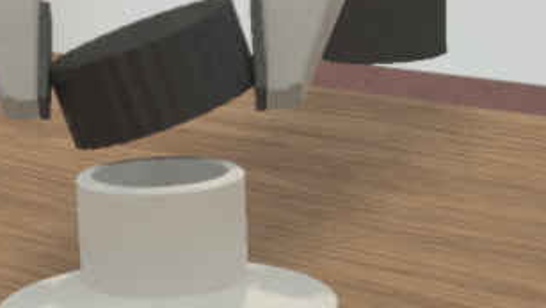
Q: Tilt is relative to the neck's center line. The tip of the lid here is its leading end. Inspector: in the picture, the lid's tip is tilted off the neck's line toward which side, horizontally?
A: Right
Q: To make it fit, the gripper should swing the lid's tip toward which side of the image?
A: Left
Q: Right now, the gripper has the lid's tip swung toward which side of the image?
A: Right
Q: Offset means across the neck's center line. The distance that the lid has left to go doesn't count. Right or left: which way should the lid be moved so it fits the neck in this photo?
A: left
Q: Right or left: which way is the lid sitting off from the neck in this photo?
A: right
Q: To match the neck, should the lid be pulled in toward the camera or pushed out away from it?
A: Pulled in
